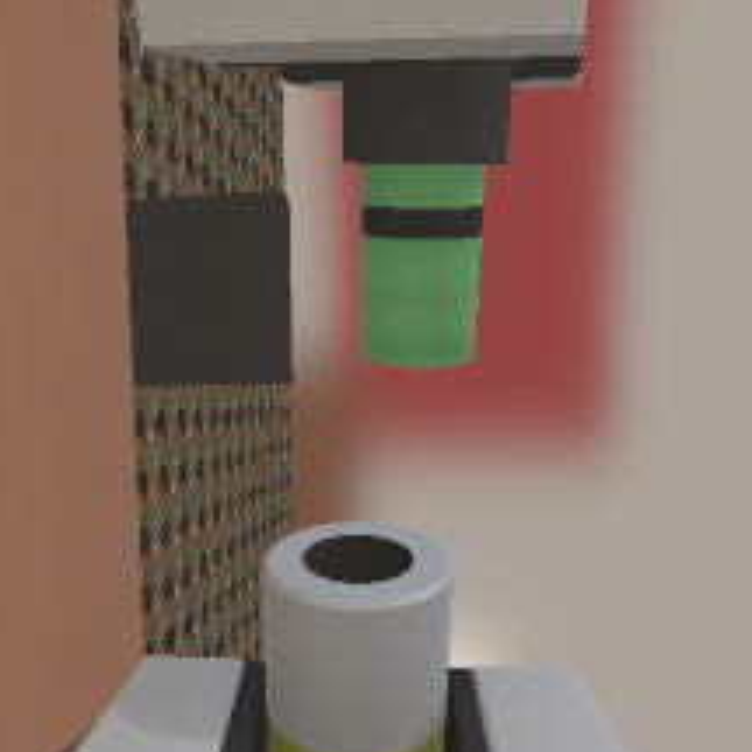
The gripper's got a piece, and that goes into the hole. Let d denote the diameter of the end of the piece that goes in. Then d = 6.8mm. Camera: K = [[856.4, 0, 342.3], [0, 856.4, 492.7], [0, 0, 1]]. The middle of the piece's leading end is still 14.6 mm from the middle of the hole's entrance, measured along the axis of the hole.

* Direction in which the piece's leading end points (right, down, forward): [0.00, 0.93, 0.37]
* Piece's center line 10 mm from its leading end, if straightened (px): (423, 177)
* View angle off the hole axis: 64°
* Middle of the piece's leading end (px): (416, 356)
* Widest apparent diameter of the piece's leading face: 113 px
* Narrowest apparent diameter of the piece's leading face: 25 px
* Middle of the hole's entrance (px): (357, 557)
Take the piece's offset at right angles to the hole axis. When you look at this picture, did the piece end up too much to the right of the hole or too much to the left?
right
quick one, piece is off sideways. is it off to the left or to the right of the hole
to the right
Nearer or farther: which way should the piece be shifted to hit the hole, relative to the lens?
Farther
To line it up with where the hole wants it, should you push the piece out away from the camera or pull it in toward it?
Push out
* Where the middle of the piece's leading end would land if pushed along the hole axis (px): (408, 574)
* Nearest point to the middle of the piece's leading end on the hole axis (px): (360, 347)
